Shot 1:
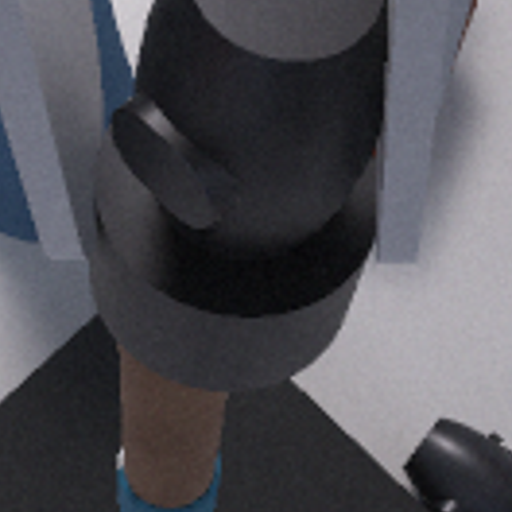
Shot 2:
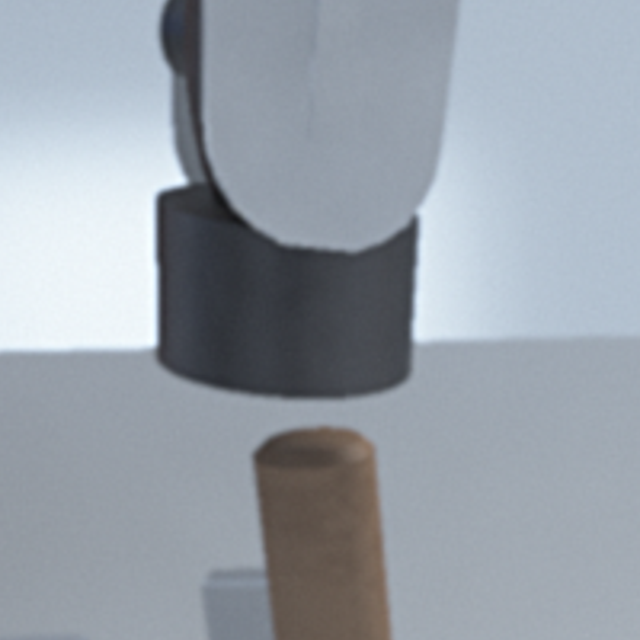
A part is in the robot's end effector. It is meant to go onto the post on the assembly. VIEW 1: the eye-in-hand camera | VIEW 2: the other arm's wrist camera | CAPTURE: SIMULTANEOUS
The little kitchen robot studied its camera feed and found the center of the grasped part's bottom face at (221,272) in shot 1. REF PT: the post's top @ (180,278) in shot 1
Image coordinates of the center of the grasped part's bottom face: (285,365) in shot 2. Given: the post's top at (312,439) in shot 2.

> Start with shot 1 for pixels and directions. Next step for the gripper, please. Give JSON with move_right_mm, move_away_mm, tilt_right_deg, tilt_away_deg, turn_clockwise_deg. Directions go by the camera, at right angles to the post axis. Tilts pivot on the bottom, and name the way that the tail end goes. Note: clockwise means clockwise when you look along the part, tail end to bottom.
{"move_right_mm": -3.4, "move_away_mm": 2.1, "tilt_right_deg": -3, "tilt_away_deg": -7, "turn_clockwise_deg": 0}
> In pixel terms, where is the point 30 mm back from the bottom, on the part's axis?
(267,65)
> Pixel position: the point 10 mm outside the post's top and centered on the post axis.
(183,235)
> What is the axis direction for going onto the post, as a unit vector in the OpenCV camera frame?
[-0.09, 0.22, 0.97]
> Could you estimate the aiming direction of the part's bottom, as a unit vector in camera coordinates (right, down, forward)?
[-0.15, 0.33, 0.93]
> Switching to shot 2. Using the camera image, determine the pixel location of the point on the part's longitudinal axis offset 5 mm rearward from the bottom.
(286,309)
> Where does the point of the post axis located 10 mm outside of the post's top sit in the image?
(301,332)
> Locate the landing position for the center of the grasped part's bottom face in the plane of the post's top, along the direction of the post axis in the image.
(294,451)
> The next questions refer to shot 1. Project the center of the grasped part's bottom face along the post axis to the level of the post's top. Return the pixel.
(217,304)
